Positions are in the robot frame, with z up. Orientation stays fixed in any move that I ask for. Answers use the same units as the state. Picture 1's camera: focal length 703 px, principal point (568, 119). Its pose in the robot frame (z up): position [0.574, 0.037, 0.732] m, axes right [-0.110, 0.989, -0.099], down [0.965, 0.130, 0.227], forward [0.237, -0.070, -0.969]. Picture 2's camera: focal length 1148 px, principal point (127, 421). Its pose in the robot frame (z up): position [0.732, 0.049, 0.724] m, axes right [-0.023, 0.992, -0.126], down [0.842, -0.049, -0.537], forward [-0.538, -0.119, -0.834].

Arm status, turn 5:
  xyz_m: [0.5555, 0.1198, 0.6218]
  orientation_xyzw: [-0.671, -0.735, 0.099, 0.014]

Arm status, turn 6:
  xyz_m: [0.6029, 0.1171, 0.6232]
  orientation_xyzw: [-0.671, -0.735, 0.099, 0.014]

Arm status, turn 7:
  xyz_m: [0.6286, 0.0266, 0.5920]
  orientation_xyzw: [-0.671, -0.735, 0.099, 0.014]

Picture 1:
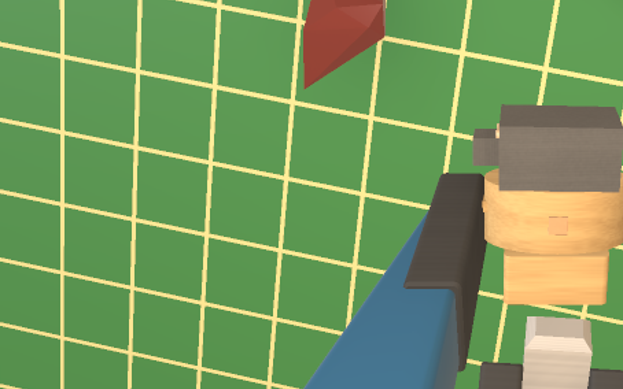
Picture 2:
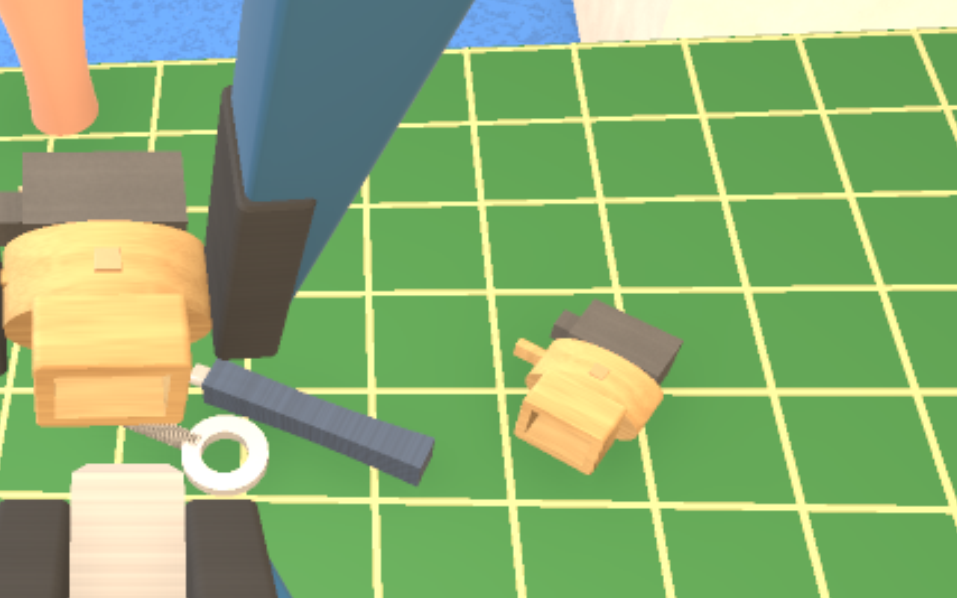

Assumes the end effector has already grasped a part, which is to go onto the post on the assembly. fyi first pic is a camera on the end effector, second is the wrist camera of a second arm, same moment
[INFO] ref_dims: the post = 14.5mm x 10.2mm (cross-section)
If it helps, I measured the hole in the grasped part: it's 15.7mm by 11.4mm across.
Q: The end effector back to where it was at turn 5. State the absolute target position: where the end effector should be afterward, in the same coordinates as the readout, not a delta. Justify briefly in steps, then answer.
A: Now at [0.6286, 0.0266, 0.5920]
Move by [-0.0731, 0.0932, 0.0298]
x: 0.6286 - 0.0731 = 0.5555
y: 0.0266 + 0.0932 = 0.1198
z: 0.5920 + 0.0298 = 0.6218
Answer: [0.5555, 0.1198, 0.6218]
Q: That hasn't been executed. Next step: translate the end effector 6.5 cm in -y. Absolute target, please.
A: [0.6286, -0.0384, 0.5920]
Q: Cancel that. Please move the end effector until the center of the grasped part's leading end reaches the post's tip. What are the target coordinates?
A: [0.6396, 0.0289, 0.5905]
